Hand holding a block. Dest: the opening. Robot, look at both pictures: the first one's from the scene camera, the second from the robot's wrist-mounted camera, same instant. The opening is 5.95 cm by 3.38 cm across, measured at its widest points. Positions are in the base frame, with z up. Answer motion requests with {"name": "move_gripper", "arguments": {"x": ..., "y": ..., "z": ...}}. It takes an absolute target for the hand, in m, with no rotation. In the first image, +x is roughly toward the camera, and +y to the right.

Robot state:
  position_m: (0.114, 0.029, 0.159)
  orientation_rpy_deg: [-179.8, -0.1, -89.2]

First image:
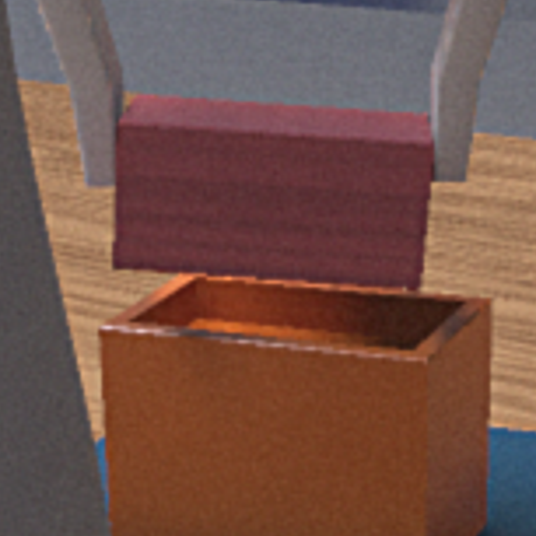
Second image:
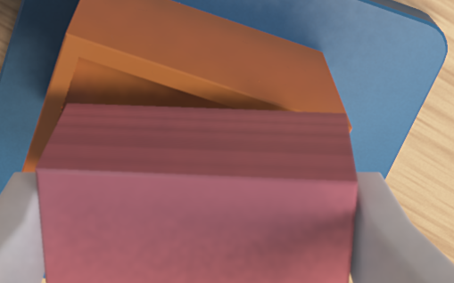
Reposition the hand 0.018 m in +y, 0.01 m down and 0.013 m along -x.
{"name": "move_gripper", "arguments": {"x": 0.101, "y": 0.047, "z": 0.149}}
